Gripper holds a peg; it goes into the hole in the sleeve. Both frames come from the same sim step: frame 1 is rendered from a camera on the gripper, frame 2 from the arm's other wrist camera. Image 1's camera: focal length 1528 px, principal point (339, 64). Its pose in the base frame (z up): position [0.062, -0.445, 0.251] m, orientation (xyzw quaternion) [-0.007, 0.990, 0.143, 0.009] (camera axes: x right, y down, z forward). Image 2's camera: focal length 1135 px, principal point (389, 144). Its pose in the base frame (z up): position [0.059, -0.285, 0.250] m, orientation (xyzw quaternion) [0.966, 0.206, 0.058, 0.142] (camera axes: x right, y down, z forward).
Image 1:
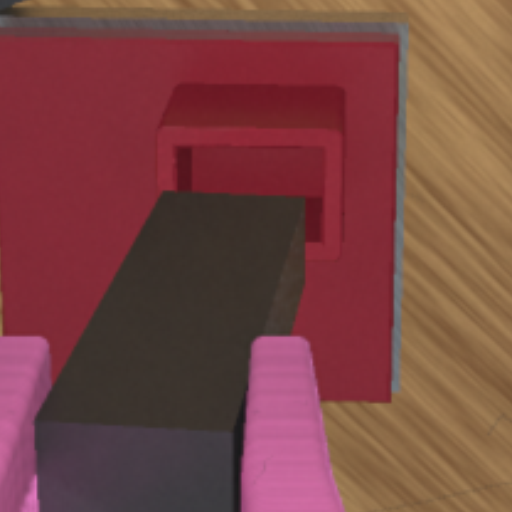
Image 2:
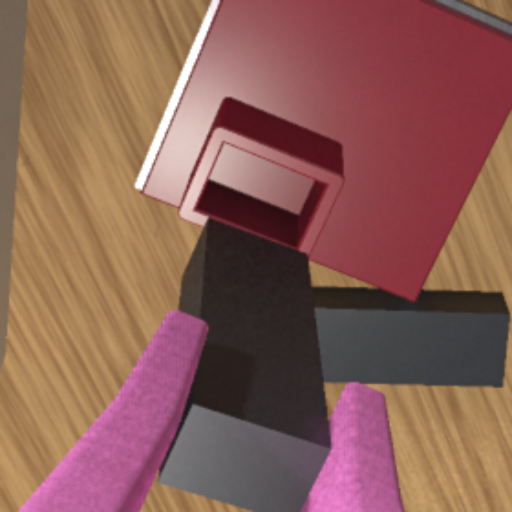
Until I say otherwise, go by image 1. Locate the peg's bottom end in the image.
(234, 237)
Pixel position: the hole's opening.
(249, 196)
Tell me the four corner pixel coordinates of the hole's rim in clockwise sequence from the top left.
(175, 147), (322, 150), (321, 244), (177, 241)
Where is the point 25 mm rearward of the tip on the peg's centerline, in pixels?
(200, 319)
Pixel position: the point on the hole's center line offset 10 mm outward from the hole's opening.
(243, 221)
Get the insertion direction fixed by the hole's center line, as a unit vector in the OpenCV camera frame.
[0.02, -0.28, 0.96]
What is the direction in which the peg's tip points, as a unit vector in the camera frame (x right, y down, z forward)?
[0.09, -0.28, 0.96]
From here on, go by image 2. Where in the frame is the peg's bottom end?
(245, 264)
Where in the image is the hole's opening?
(261, 197)
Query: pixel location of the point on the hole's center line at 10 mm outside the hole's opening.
(258, 215)
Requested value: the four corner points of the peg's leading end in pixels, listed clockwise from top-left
(207, 217), (307, 253), (281, 311), (182, 276)
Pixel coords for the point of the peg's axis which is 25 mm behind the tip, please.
(245, 332)
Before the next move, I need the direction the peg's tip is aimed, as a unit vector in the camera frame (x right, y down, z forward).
[-0.12, -0.33, 0.94]
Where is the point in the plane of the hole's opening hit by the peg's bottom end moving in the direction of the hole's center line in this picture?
(253, 214)
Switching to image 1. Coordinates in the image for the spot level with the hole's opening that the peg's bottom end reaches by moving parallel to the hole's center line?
(248, 171)
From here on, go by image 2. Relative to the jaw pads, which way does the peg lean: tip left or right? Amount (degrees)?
6.4° left
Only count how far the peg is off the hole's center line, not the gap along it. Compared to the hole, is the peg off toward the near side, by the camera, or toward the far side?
Toward the far side, 4 mm.
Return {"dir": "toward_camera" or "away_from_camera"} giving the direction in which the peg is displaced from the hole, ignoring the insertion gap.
{"dir": "away_from_camera"}
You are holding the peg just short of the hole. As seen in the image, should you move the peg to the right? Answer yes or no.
Yes
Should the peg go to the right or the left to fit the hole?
It should go to the right.
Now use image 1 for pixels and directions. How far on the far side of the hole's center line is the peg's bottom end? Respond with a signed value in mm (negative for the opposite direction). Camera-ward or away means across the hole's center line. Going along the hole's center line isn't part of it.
-4
